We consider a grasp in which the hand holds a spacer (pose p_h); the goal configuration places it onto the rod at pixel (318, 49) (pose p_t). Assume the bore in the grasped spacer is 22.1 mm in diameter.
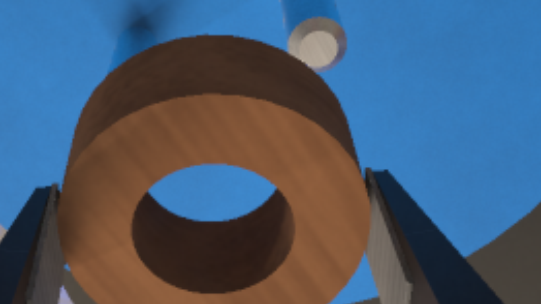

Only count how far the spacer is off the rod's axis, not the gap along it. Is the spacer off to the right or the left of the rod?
It's off to the left.

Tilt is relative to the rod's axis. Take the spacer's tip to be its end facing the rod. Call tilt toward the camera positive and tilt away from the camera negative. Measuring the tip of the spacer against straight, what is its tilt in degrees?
+4°

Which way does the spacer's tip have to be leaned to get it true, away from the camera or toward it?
Away

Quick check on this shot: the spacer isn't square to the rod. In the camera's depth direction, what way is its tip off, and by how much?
Toward the camera, 4°
